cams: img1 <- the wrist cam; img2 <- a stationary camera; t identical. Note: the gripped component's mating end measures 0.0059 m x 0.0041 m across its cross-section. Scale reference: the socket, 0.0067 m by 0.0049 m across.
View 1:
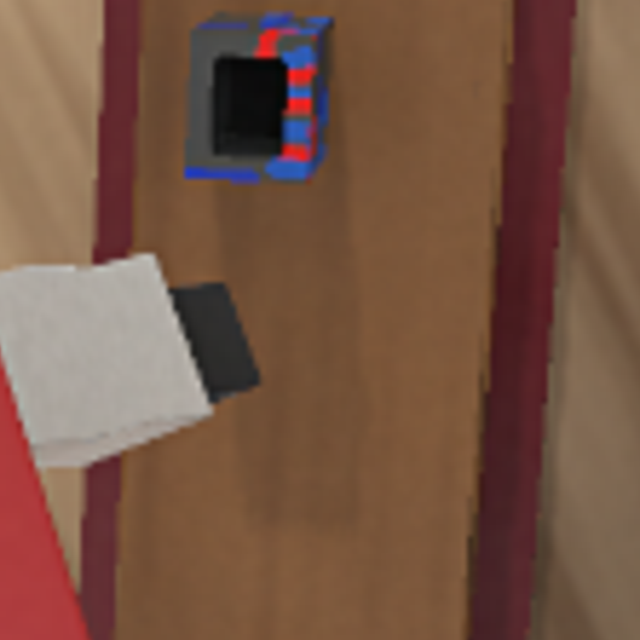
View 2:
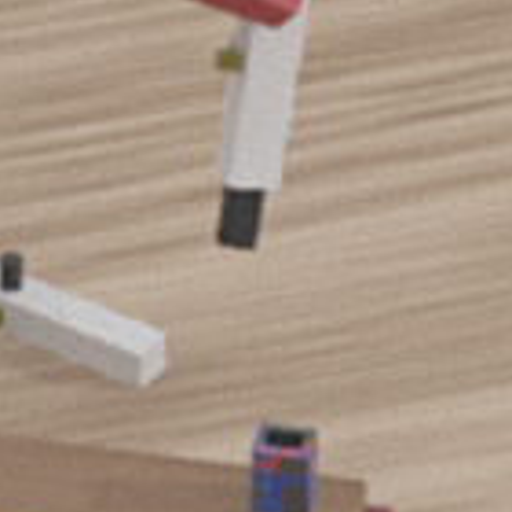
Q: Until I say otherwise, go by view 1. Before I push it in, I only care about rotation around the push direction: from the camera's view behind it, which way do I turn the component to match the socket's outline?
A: Clockwise
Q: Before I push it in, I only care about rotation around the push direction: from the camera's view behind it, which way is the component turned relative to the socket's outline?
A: Counterclockwise
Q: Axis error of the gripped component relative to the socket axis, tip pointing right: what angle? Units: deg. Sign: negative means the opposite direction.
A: 19
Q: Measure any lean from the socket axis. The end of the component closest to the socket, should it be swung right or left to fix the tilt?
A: It should be swung left.
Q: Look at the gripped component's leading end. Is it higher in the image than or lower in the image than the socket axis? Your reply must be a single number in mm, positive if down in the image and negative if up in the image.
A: 8
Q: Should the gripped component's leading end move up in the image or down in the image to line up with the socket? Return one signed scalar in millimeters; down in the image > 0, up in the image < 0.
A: -8
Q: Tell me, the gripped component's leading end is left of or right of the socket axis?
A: right
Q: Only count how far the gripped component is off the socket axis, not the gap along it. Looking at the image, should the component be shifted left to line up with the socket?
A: Yes
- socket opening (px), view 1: x=248, y=107
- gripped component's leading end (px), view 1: x=213, y=344
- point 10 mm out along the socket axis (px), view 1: x=229, y=127
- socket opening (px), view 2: x=284, y=439
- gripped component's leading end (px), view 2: x=235, y=246
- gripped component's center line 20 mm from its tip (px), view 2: x=255, y=122
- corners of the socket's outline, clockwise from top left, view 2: x=267, y=428, x=307, y=433, x=302, y=451, x=261, y=446
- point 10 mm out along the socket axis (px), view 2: x=285, y=390
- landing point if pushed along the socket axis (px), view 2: x=234, y=445
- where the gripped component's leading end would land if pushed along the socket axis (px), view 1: x=290, y=226
